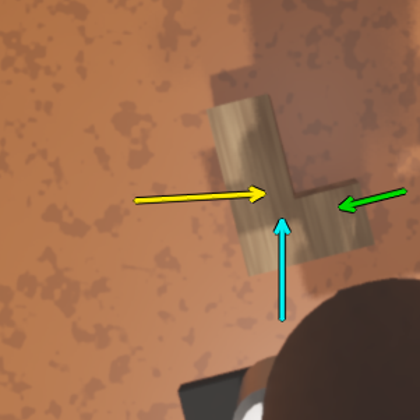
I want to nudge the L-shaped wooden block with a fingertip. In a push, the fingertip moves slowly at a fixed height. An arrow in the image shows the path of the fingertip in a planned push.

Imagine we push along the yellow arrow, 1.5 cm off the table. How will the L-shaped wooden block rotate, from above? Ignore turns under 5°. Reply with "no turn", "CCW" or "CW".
no turn
